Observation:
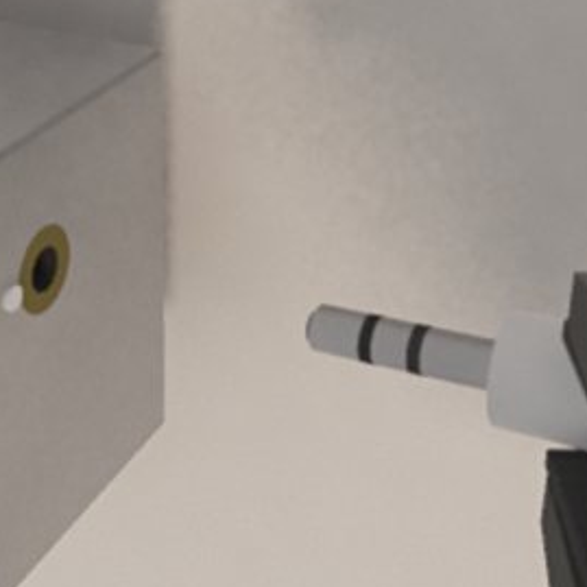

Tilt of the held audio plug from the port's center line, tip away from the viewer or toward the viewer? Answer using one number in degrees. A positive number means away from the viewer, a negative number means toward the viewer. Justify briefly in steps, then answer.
Tip at (312, 325)
10 mm back along its center line: (447, 355)
If it were straight, that would be at (449, 362)
The difference has a component of 2.7 px toward the viewer
At about 3.18 px/mm, that's 2.7 / 3.18 = 0.8 mm
Its tail end leans asin(0.8 / 10) = 5° that way, so its tip points away from the viewer
Final answer: 5
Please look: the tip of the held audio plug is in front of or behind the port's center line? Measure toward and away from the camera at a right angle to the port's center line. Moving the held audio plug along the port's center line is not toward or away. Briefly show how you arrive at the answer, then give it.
Tip at (312, 325), port at (44, 269)
Gap along the axis ≈ 21.8 mm
Pushed straight in, it lands at (56, 257)
Its miss has a component of 8.6 px away from the viewer
Scale that way ≈ 6.24 px/mm
Offset = 8.6 / 6.24 = 1.4 mm
Final answer: behind
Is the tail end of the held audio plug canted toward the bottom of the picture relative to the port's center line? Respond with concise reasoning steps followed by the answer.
Tip at (312, 325)
10 mm back along its center line: (447, 355)
If it were straight, that would be at (449, 362)
The difference has a component of 6.0 px toward the top of the picture
At about 14.77 px/mm, that's 6.0 / 14.77 = 0.4 mm
Its tail end leans asin(0.4 / 10) = 2° that way, so its tip points toward the bottom of the picture
Final answer: no
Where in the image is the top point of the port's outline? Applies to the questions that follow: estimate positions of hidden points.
(51, 245)
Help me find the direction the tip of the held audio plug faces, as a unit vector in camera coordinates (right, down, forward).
[-0.84, -0.13, 0.53]
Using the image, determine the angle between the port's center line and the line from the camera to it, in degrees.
60°
